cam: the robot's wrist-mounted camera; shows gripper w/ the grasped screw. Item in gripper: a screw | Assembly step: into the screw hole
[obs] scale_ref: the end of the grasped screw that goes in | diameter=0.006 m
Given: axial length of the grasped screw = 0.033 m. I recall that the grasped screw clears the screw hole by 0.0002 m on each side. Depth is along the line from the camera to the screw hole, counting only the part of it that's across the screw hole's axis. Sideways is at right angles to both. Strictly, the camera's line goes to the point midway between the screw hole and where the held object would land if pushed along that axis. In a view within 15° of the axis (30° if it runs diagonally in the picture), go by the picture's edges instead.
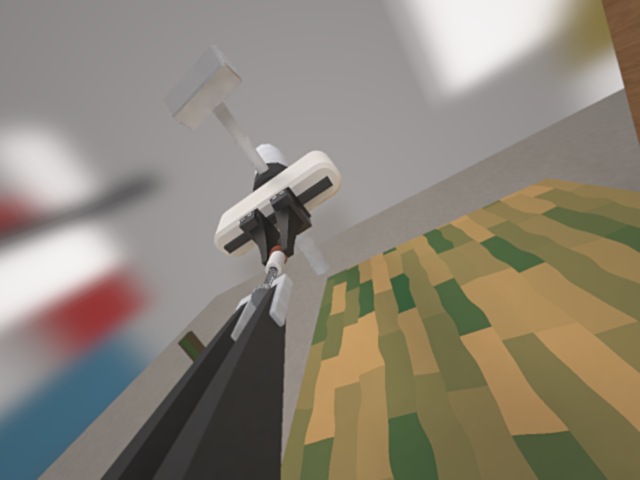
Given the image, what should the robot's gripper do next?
It's lined up and straight, so guide it straight in.

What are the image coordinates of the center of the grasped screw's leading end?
(272, 272)

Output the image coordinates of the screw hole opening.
(273, 270)

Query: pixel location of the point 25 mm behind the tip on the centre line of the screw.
(266, 291)

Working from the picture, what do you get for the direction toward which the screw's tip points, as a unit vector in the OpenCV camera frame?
[-0.03, -0.30, 0.95]

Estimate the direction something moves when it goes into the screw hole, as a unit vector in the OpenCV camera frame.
[0.00, -0.32, 0.95]

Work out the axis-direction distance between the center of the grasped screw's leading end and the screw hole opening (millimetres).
2.7 mm

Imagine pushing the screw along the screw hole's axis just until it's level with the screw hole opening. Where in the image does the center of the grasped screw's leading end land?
(273, 270)
